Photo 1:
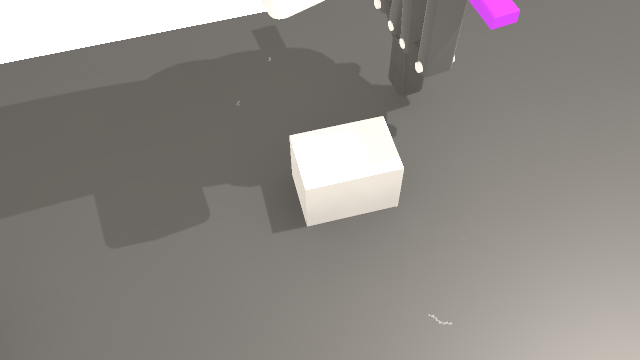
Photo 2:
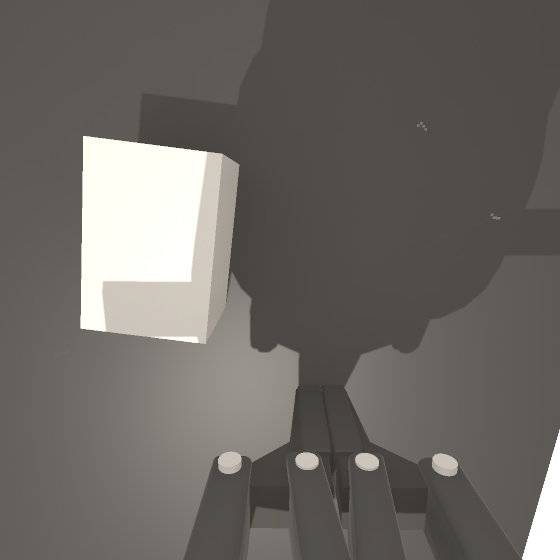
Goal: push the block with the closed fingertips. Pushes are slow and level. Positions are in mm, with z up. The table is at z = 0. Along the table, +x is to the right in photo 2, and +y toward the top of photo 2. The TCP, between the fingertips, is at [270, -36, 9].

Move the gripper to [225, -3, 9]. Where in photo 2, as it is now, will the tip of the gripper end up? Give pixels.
[158, 294]

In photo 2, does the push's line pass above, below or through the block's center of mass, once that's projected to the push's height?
Below it

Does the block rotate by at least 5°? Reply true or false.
true
